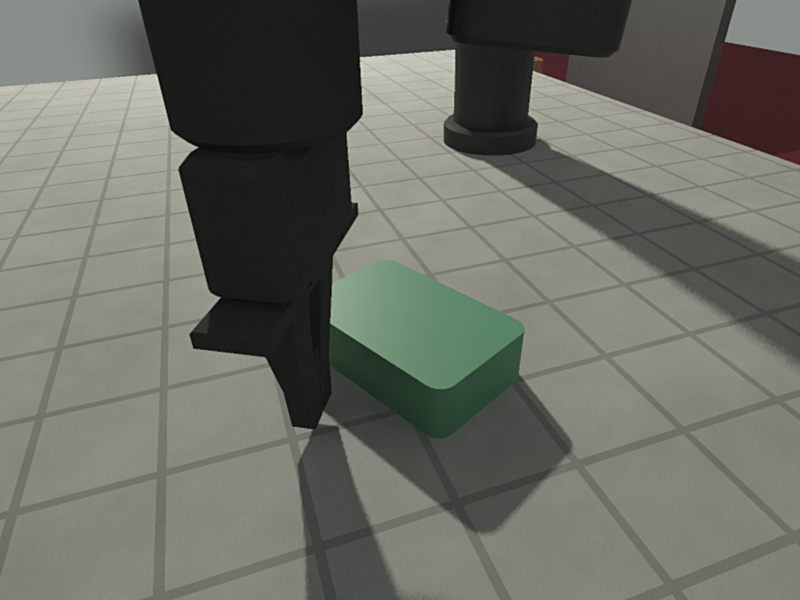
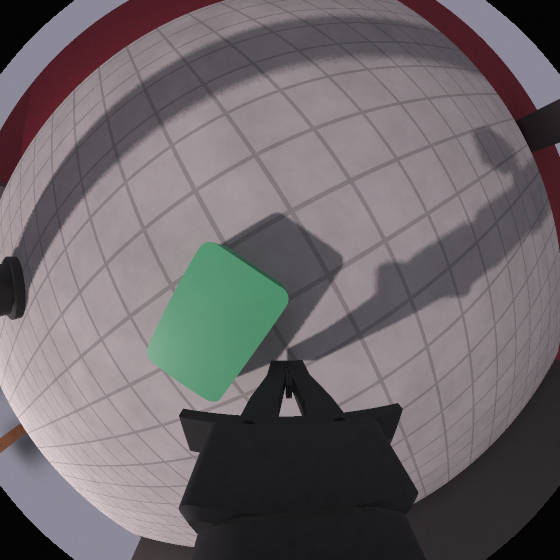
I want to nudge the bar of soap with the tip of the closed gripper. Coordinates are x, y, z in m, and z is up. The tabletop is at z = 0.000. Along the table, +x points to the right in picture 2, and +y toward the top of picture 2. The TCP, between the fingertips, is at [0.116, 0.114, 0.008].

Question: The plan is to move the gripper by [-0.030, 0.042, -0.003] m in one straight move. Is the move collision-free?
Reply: No

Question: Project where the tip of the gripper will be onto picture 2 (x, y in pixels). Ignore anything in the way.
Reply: [241, 306]

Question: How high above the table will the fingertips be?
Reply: 0.005 m

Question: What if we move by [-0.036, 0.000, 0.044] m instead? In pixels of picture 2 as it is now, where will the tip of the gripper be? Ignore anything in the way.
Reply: [220, 402]

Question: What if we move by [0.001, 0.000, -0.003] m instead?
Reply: [288, 364]
